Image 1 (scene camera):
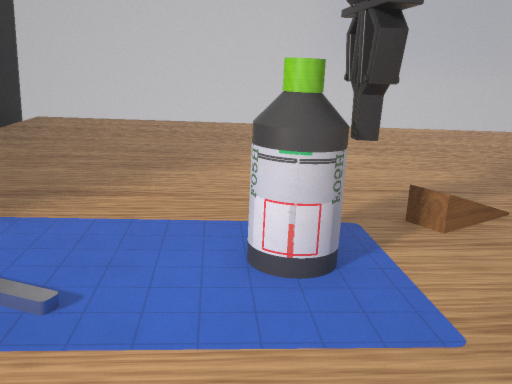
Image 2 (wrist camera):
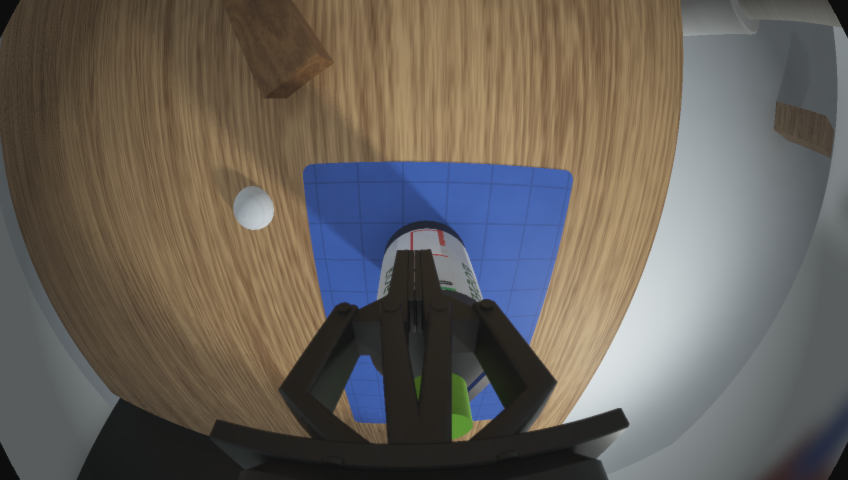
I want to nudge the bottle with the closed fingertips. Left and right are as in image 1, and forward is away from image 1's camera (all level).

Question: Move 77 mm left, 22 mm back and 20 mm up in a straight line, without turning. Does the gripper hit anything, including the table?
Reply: Yes.
